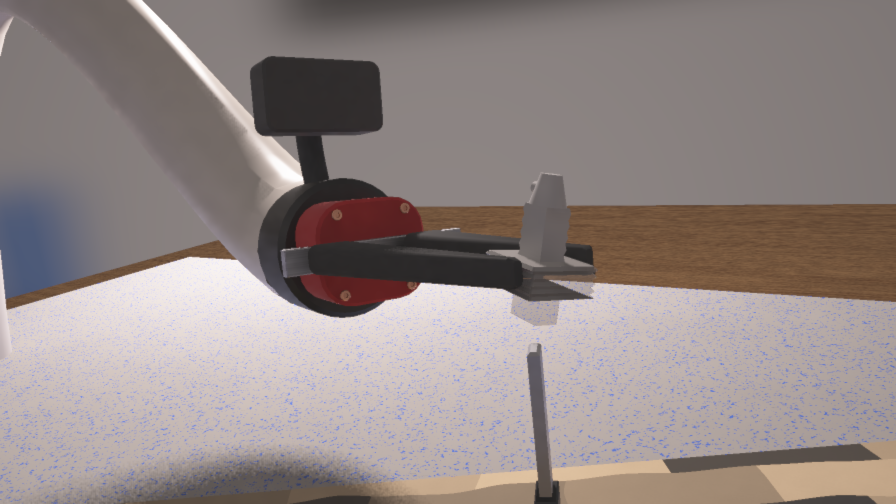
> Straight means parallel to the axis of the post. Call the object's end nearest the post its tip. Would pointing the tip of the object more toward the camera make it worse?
Yes

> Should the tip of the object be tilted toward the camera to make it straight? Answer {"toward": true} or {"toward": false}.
{"toward": false}

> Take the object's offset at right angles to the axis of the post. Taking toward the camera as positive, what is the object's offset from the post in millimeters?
-2.1 mm

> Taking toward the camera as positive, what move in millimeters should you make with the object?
2.1 mm

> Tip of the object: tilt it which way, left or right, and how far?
12° to the right
